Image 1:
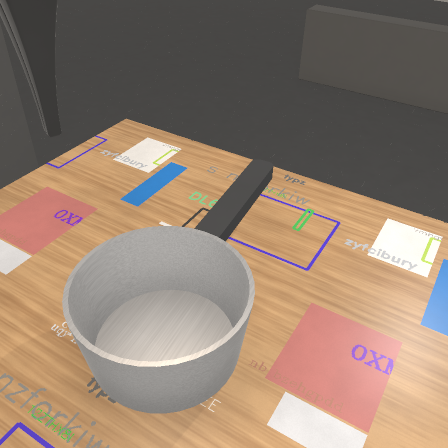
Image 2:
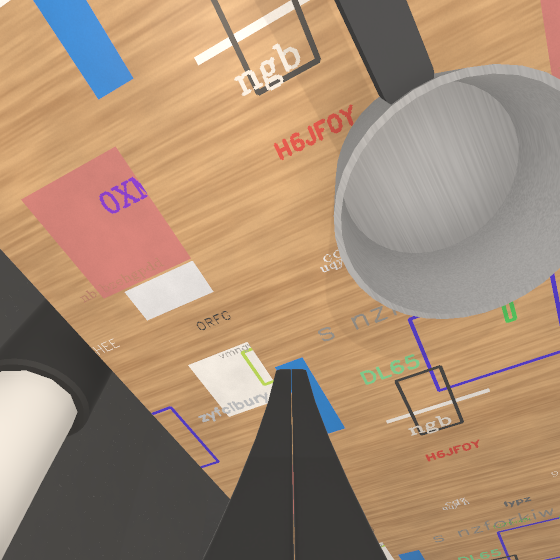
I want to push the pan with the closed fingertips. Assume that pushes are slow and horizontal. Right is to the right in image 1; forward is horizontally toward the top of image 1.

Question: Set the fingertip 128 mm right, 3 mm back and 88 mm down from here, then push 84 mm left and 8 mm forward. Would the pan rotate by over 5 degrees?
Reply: Yes.
